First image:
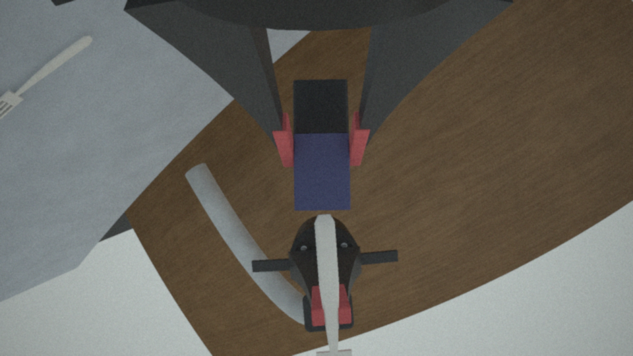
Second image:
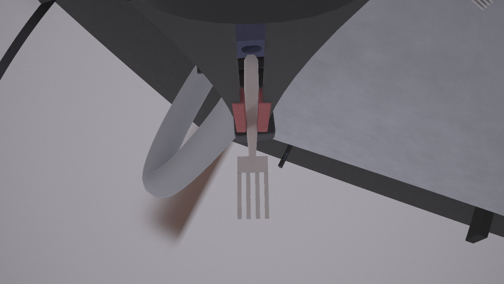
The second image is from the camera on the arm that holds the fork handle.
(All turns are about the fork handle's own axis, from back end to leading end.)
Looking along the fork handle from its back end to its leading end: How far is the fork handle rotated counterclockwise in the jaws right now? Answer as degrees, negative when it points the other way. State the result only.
0.0
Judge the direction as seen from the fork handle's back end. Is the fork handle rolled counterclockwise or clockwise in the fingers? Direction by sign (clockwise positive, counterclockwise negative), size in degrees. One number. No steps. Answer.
0.0
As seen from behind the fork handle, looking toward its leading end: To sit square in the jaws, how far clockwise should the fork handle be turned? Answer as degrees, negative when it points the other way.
0.0
